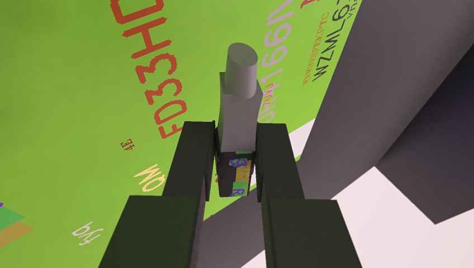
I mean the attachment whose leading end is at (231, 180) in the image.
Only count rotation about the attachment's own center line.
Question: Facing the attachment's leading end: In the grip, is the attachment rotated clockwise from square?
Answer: yes
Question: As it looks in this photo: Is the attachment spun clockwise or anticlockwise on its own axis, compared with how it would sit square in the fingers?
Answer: anticlockwise
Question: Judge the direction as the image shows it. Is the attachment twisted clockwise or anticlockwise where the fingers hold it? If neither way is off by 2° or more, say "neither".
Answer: anticlockwise
